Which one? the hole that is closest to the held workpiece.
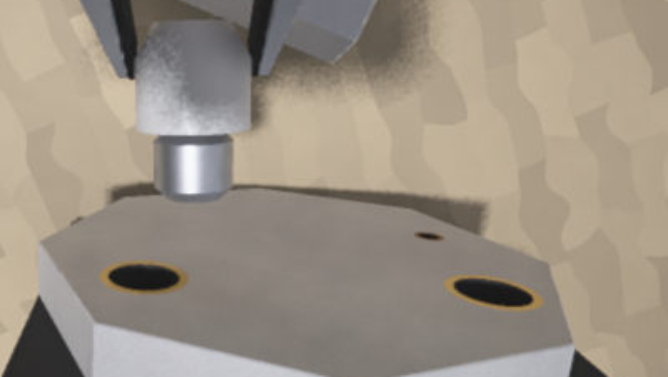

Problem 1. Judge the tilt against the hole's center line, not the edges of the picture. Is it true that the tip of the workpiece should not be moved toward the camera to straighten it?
Yes
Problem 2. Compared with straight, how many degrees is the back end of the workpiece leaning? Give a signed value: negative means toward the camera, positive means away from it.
+3°
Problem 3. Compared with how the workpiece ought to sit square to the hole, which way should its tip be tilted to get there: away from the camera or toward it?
Away from the camera
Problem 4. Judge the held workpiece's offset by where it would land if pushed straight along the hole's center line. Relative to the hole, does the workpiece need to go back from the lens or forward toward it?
Back from the lens, 13 mm.
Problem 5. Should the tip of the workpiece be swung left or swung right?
It should be swung left.
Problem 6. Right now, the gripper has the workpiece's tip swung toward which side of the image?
Right
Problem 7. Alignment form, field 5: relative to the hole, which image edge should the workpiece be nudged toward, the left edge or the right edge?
Left edge
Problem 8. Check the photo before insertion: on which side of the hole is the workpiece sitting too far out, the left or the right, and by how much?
The right, 10 mm
